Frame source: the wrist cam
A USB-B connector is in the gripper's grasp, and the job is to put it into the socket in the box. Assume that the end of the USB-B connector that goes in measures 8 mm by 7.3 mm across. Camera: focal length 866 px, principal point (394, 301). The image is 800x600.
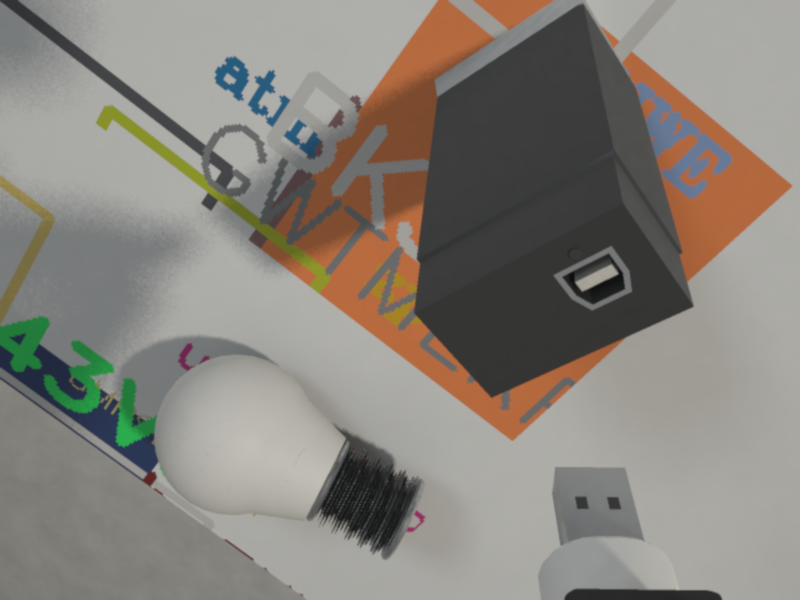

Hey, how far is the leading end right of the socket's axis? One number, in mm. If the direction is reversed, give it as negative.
-5
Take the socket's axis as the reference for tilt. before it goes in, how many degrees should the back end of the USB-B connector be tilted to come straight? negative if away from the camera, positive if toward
-3°
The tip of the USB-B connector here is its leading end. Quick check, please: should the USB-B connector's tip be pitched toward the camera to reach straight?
Yes
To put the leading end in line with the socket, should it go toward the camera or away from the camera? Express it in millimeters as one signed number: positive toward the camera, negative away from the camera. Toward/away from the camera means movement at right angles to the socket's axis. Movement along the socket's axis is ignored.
-3
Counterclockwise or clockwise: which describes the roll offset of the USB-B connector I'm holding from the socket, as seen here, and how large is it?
Clockwise, 36°.
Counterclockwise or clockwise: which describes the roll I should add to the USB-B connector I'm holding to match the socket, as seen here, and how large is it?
Counterclockwise, 36°.
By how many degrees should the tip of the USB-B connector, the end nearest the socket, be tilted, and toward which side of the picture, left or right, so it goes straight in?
5° to the right
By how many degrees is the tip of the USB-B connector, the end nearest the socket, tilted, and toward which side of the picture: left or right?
5° to the left
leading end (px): (586, 487)
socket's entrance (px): (597, 281)
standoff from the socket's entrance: 43 mm
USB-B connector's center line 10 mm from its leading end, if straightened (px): (593, 560)
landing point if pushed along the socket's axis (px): (565, 270)
